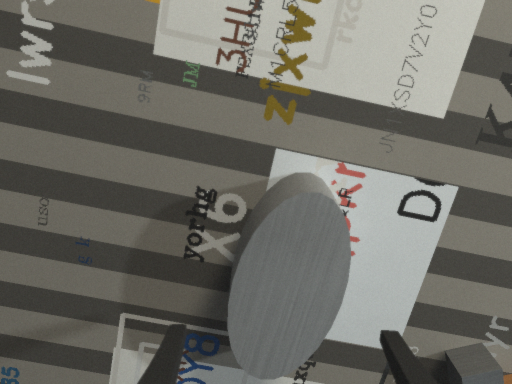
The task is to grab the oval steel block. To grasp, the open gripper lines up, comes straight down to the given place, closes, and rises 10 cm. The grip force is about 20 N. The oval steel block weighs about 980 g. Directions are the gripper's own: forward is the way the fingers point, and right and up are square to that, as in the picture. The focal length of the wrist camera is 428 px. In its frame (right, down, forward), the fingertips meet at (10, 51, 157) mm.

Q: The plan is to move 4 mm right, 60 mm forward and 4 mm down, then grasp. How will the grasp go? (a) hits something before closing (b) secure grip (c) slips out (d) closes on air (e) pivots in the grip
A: b

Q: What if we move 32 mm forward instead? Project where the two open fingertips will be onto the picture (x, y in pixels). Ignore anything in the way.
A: (197, 283) and (359, 288)

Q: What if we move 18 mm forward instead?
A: (193, 301) and (367, 307)

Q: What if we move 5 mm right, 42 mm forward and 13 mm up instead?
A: (211, 246) and (368, 251)

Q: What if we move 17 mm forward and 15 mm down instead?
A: (193, 334) and (363, 338)
